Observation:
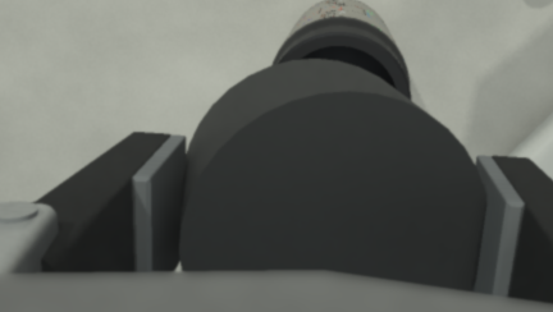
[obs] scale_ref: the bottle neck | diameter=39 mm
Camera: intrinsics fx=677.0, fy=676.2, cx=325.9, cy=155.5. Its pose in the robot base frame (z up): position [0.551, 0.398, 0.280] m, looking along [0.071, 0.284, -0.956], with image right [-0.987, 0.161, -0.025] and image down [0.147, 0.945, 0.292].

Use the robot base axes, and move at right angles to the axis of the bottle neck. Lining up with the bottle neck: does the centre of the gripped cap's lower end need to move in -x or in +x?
-x
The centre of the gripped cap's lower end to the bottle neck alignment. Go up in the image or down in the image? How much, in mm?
down, 1 mm
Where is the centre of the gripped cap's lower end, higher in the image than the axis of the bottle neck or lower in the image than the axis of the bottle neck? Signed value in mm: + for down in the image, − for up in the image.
-1
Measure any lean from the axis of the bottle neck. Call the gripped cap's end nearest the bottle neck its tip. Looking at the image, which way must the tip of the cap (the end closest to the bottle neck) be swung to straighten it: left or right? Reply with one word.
right
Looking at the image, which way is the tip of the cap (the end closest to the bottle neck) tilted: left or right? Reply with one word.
left
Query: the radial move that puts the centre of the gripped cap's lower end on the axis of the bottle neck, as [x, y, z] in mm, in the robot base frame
[-4.2, 1.3, 0.0]
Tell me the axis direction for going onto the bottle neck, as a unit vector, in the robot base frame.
[0.00, 0.00, -1.00]
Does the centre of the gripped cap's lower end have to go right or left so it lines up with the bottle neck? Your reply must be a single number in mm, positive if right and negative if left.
4
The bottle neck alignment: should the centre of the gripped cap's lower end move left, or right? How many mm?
right, 4 mm
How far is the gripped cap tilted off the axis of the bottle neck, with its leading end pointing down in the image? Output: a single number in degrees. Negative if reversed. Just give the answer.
-1
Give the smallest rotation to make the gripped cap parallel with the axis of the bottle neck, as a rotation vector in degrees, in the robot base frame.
[3, 12, 0]
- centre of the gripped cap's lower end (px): x=310, y=183
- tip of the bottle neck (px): x=338, y=106
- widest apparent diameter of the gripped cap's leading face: 251 px
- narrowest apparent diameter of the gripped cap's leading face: 231 px
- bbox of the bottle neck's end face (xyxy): [268, 35, 408, 172]
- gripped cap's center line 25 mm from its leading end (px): x=339, y=243
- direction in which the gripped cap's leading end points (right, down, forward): [-0.19, -0.30, 0.94]
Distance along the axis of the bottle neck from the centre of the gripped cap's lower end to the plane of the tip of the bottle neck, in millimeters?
Hard to tell from nearly end-on: roughly 53 to 72 mm. A side view would help.
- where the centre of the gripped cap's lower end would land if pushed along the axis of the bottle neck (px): x=321, y=104
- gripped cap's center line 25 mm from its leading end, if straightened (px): x=301, y=242
